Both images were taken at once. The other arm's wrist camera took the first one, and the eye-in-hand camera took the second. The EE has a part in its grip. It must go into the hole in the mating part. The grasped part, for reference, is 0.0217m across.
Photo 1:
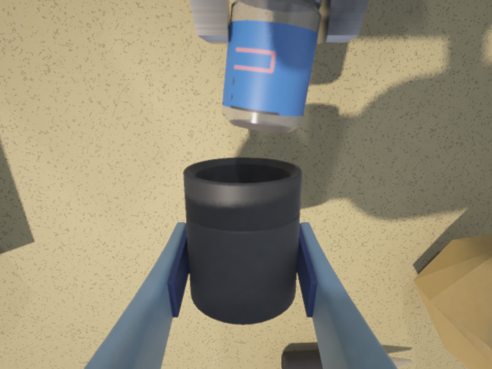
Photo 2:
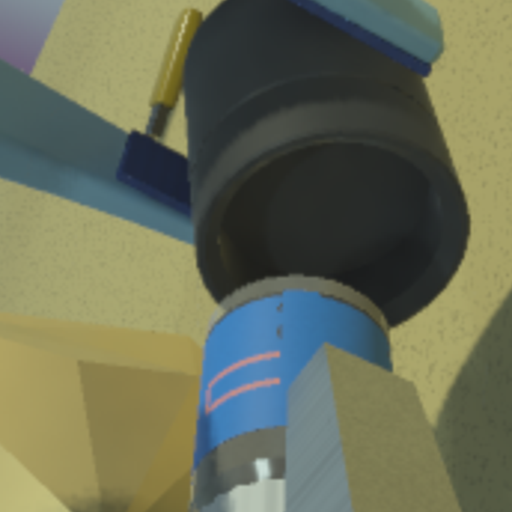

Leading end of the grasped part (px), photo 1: (260, 125)
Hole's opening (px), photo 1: (242, 168)
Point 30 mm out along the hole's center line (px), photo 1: (242, 59)
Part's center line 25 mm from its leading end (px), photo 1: (274, 22)
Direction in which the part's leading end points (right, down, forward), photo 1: [-0.12, 0.93, 0.35]
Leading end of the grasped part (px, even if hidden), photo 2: (298, 330)
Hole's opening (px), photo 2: (333, 244)
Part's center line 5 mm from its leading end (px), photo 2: (297, 361)
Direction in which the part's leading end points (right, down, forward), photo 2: [0.03, -0.65, 0.76]
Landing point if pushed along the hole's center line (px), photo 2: (287, 261)
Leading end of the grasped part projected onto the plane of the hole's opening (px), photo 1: (259, 171)

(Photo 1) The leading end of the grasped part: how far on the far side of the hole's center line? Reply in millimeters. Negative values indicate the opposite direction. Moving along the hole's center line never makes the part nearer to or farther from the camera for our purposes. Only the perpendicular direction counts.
-4

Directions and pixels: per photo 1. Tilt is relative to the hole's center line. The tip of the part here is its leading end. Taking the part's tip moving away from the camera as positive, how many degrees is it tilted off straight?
4°

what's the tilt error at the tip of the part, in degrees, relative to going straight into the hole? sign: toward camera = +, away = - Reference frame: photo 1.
-4°
